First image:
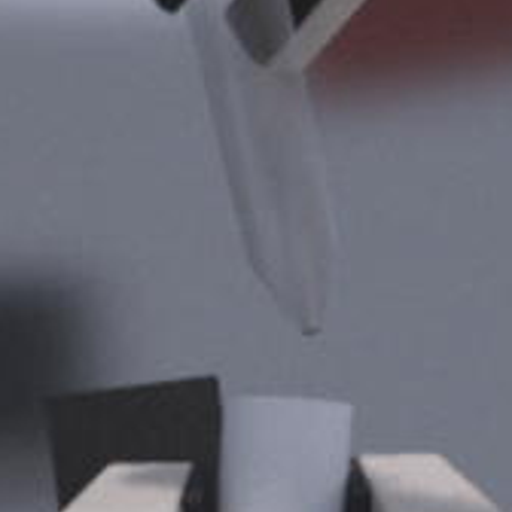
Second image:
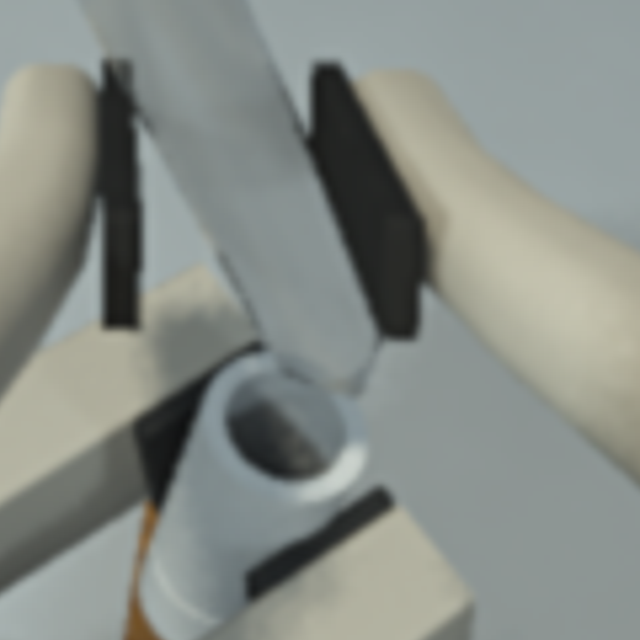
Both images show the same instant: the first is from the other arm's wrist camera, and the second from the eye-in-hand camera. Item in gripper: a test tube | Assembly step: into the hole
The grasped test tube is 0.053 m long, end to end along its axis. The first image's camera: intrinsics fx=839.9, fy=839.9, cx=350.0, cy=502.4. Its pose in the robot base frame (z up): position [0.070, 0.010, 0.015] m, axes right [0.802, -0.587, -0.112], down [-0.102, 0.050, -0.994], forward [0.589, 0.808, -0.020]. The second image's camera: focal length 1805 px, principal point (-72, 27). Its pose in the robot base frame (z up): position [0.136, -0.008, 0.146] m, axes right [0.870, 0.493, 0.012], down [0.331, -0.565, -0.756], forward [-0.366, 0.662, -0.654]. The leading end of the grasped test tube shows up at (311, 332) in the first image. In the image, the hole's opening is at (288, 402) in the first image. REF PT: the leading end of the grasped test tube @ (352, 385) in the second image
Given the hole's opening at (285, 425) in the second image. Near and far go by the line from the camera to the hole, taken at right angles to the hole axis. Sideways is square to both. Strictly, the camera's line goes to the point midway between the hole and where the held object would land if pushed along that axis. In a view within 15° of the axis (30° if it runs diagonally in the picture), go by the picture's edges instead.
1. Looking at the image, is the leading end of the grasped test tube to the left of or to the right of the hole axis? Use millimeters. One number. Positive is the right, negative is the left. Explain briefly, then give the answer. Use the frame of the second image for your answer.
Tip at (352, 385), hole at (285, 425)
Gap along the axis ≈ 8.0 mm
Pushed straight in, it lands at (328, 433)
Its miss has a component of 42.2 px to the right
Scale that way ≈ 12.73 px/mm
Offset = 42.2 / 12.73 = 3.3 mm
Answer: +3.3
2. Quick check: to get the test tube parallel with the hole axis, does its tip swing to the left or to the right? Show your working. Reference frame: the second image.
Tip at (352, 385)
30 mm back along its center line: (240, 158)
If it were straight, that would be at (464, 162)
The difference has a component of 203.0 px to the left
At about 15.47 px/mm, that's 203.0 / 15.47 = 13.1 mm
Its tail end leans asin(13.1 / 30) = 26° that way, so its tip points to the right
Answer: Left
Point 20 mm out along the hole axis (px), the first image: (298, 211)
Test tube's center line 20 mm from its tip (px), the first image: (266, 136)
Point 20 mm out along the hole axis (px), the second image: (344, 297)
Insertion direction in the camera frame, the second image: [-0.06, 0.64, 0.77]
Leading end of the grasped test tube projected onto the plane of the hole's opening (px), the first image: (307, 405)
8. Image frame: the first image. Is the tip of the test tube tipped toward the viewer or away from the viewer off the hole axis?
Away
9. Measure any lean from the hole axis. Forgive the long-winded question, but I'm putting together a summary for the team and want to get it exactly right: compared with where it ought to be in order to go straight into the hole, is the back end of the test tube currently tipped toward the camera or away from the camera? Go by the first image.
Toward
